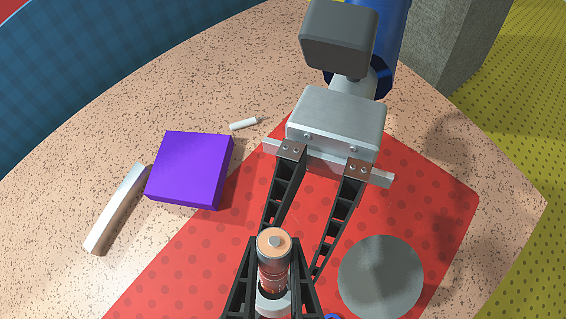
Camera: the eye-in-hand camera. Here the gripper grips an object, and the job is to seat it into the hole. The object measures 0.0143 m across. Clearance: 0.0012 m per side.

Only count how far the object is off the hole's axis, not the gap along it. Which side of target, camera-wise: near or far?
Far.
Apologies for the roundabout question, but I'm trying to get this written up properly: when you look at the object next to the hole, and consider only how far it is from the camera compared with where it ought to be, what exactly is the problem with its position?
It's too far from the camera
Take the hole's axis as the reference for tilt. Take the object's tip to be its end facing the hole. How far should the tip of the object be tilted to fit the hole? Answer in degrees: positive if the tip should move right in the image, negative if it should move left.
+2°
